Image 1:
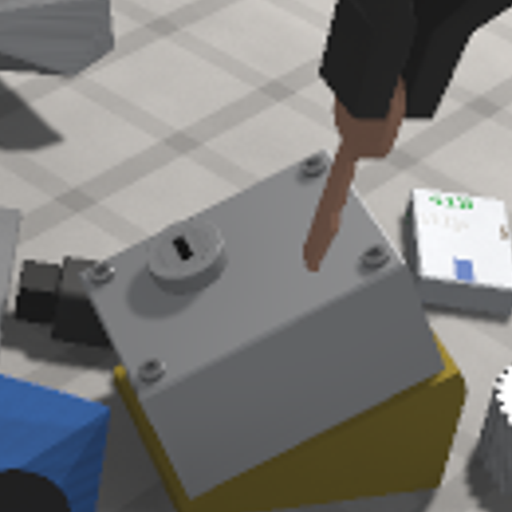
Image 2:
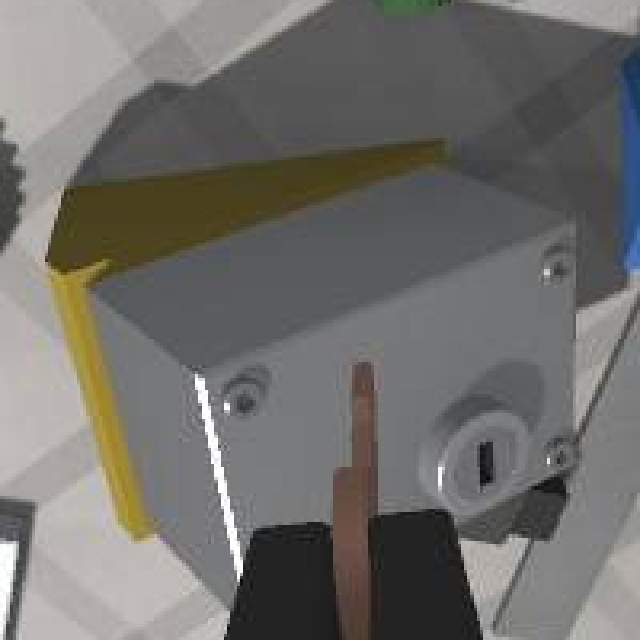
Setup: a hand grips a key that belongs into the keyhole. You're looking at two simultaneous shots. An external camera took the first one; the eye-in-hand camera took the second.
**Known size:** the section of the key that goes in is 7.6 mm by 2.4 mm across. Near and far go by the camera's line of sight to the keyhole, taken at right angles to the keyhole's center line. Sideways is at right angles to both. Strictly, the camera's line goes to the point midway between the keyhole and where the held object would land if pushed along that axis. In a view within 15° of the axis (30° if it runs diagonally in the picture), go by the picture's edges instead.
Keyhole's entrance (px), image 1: (182, 248)
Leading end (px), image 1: (311, 268)
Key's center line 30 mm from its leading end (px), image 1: (349, 159)
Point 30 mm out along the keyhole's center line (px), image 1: (143, 161)
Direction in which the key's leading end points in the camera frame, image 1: [-0.23, 0.84, 0.49]
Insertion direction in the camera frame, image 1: [0.34, 0.71, 0.62]
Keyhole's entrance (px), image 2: (486, 463)
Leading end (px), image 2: (363, 369)
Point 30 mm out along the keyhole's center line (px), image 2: (618, 550)
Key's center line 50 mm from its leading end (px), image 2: (363, 614)
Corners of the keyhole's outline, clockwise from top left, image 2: (477, 446), (492, 438), (494, 480), (480, 487)
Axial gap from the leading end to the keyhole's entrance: 0.35 cm
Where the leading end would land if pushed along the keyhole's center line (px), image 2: (349, 360)
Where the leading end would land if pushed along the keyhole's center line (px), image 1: (315, 278)
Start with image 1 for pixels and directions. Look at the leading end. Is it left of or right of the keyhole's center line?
Right
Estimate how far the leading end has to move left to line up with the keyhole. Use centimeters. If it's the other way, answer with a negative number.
2.56
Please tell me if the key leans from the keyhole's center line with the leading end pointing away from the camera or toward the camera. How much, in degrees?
Toward, 4°
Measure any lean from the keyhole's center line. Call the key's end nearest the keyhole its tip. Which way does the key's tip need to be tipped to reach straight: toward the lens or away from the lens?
Away from the lens, by 4°.
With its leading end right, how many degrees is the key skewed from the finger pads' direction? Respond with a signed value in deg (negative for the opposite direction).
0
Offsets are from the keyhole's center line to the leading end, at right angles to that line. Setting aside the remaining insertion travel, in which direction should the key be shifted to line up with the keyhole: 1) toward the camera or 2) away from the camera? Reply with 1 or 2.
2
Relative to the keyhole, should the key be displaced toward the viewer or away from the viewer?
Away from the viewer
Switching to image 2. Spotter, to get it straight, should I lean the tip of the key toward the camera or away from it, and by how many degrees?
Toward the camera, 24°
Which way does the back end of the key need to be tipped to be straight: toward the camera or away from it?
The back end needs to be tipped away from the camera.
